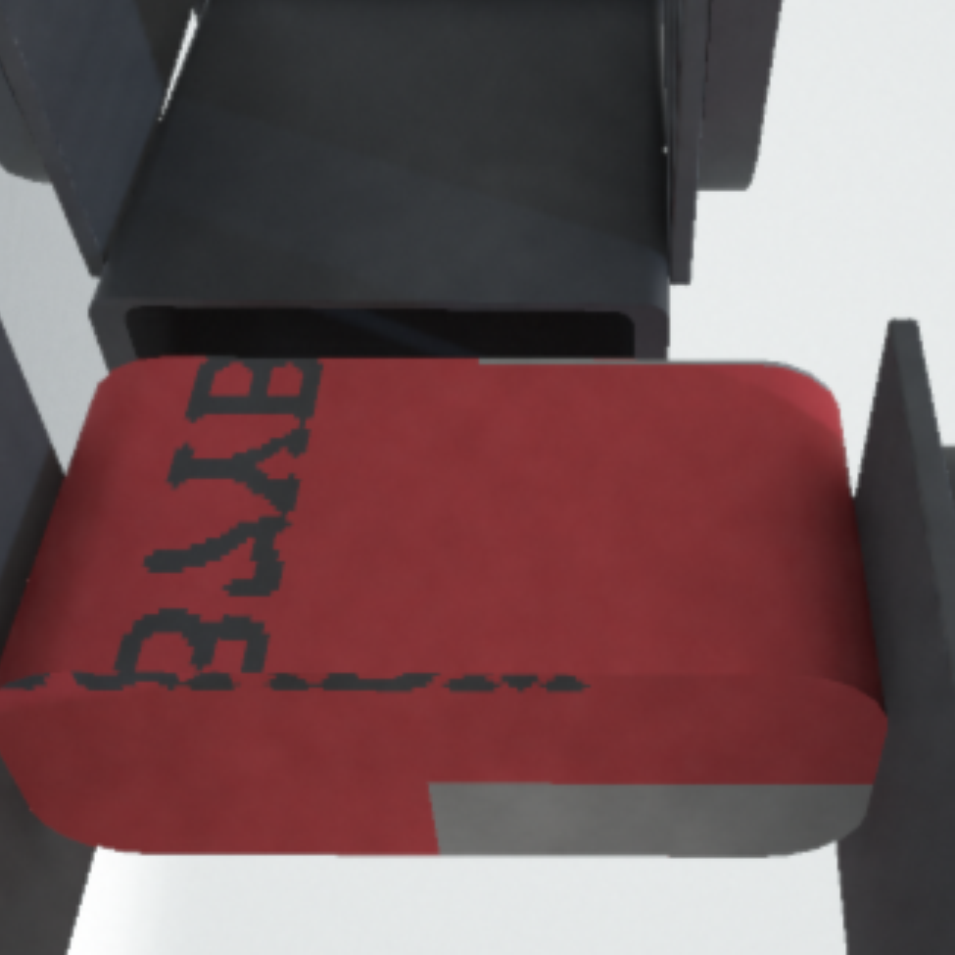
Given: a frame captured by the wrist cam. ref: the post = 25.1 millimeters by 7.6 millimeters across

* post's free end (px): [385, 361]
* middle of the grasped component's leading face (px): [471, 458]
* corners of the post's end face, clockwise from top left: [81, 297], [671, 304], [665, 421], [122, 414]
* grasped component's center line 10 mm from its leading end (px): [452, 666]
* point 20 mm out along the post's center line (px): [313, 784]
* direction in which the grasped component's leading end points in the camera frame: [0.00, -0.69, 0.72]
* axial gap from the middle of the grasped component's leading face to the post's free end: 5.2 mm
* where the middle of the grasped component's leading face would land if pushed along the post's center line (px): [480, 367]
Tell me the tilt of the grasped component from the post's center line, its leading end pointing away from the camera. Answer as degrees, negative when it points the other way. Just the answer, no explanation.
+1
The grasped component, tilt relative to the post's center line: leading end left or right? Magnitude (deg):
left, 1°
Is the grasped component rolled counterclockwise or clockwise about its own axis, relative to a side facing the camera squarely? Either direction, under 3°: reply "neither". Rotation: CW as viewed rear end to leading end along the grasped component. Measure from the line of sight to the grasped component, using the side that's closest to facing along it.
counterclockwise
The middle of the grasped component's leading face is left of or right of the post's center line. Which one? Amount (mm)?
right, 4.2 mm
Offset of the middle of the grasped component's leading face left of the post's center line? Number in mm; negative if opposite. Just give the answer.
-4.2
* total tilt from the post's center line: 1°
